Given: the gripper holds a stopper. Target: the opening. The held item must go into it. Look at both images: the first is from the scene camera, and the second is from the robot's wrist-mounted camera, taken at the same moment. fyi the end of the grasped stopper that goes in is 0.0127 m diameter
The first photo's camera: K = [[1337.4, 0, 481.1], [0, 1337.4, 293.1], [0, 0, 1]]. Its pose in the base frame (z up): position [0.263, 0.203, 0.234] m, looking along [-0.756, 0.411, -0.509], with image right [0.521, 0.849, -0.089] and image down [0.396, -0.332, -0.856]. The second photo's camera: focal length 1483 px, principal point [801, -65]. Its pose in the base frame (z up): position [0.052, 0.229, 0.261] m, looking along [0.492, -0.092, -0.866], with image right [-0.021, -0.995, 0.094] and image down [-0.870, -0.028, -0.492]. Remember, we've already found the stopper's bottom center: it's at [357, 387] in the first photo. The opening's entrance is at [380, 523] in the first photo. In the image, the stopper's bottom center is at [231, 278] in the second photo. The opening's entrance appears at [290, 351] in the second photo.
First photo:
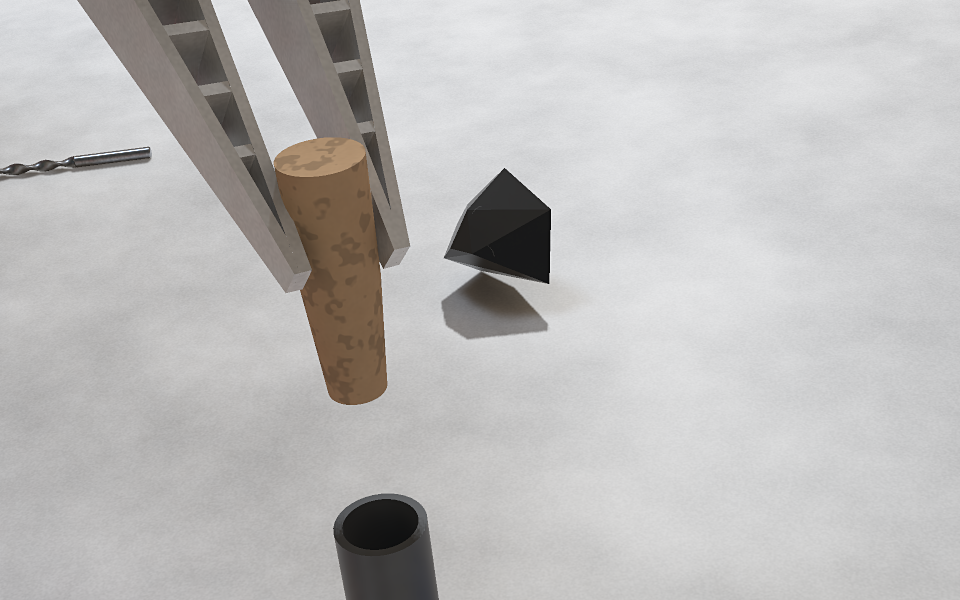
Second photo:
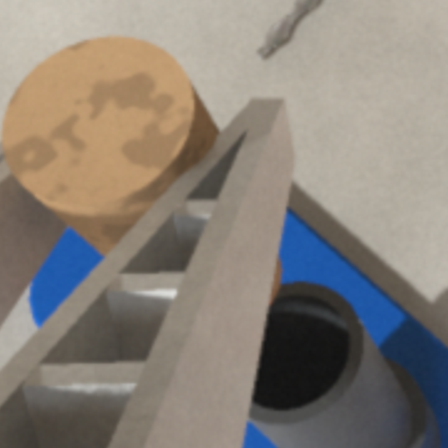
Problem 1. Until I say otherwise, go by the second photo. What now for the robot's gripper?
It's lined up and straight, so guide it straight in.
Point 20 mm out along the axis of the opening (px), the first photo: [364, 430]
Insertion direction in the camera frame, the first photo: [0.09, 0.86, 0.51]
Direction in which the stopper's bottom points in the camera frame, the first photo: [0.09, 0.86, 0.51]
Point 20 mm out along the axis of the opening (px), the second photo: [251, 303]
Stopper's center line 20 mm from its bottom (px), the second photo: [175, 211]
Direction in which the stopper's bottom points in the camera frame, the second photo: [-0.09, 0.49, 0.87]
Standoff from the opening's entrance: 28.6 mm
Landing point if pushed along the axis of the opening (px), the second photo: [290, 351]
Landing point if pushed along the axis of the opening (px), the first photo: [380, 523]

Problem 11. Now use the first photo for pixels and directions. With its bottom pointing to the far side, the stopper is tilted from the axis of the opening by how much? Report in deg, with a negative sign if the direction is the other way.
-0.1
